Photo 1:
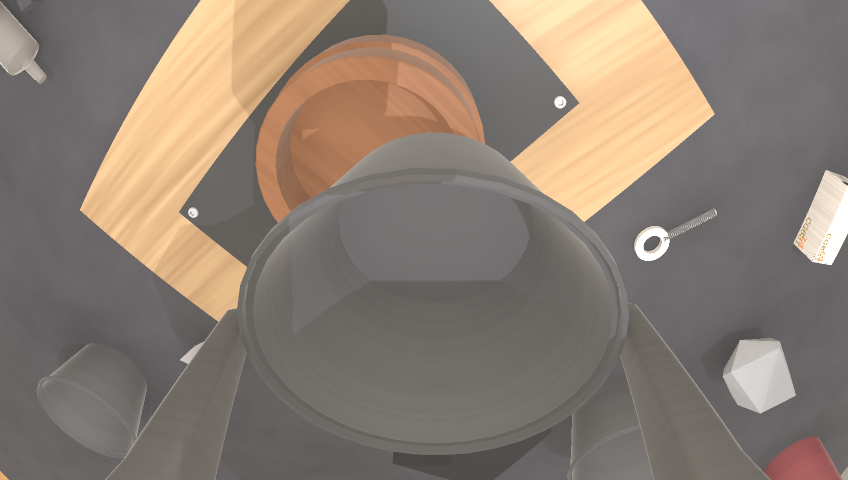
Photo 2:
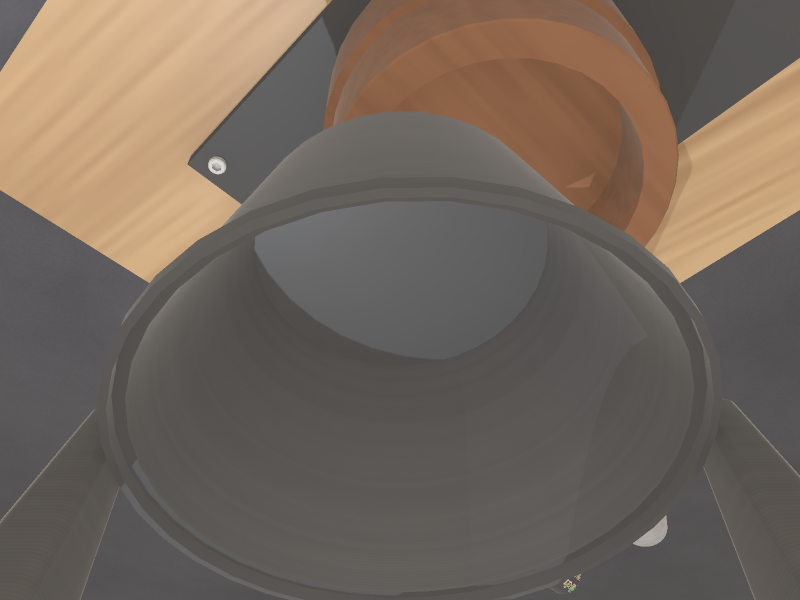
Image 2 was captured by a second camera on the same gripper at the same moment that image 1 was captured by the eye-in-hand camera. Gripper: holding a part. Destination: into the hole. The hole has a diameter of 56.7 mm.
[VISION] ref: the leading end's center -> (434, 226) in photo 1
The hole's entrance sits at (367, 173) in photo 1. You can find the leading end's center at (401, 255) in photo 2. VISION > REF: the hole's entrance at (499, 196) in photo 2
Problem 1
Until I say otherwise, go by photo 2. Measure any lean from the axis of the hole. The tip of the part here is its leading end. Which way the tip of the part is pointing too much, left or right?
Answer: It points too much to the left.

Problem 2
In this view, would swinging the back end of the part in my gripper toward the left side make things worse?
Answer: No

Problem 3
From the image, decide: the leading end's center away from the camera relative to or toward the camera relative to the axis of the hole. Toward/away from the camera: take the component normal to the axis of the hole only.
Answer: toward

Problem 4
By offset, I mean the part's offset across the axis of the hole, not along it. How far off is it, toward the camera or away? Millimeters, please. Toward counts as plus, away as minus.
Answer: +7.1 mm

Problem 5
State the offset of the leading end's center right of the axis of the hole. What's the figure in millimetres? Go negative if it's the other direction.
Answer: -19.1

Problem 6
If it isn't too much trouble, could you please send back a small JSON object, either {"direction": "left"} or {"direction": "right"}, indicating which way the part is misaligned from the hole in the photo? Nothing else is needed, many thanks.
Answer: {"direction": "left"}
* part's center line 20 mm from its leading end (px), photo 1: (433, 275)
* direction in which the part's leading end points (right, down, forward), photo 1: [0.03, -0.56, 0.83]
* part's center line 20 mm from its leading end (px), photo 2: (405, 331)
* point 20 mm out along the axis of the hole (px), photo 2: (512, 256)
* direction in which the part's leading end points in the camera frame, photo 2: [-0.03, -0.61, 0.79]
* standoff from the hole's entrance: 25.0 mm
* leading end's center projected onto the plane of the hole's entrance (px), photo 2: (400, 178)
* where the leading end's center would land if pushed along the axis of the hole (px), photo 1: (434, 186)

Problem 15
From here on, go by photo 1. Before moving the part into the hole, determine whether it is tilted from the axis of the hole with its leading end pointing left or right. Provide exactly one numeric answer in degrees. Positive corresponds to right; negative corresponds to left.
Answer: +1
